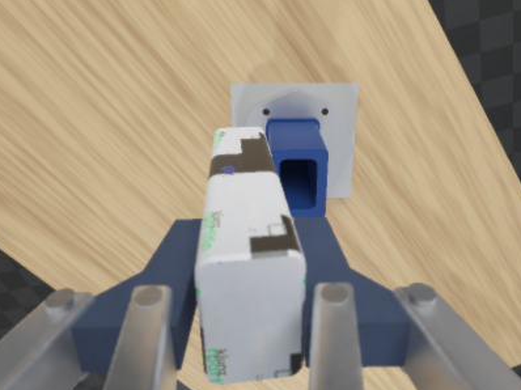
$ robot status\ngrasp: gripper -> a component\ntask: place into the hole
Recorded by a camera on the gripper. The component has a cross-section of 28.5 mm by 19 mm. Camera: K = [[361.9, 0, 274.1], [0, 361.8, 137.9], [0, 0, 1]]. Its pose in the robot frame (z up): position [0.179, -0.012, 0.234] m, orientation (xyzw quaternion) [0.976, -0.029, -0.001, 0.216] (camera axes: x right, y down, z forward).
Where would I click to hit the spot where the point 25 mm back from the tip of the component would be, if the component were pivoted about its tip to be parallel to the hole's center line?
(234, 192)
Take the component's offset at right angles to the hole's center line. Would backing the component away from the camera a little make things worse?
No
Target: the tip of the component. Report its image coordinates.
(240, 161)
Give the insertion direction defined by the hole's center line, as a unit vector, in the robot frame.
[-0.01, -0.10, -1.00]
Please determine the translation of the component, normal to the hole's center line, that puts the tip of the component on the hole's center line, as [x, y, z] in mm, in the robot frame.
[24.4, -33.4, 3.1]
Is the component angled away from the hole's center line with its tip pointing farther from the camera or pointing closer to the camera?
Farther
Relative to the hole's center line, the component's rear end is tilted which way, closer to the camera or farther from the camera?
Closer
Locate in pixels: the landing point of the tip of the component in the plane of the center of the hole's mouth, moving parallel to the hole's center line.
(247, 127)
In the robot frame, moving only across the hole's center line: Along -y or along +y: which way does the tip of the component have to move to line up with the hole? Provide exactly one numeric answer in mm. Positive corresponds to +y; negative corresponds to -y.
-33.4
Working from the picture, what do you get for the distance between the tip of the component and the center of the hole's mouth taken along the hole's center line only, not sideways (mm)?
43.8
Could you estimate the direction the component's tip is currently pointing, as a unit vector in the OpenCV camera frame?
[-0.12, -0.30, 0.95]
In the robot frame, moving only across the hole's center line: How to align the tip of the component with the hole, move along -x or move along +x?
+x
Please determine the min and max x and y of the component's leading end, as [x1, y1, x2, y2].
[215, 127, 263, 194]
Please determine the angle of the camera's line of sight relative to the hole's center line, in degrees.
27
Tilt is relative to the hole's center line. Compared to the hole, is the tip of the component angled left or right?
Left.
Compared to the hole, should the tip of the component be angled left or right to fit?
Right.
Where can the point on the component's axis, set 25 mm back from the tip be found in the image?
(242, 189)
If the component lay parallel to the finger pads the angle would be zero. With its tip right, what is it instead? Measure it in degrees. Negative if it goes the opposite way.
-6
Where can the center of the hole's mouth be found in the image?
(298, 184)
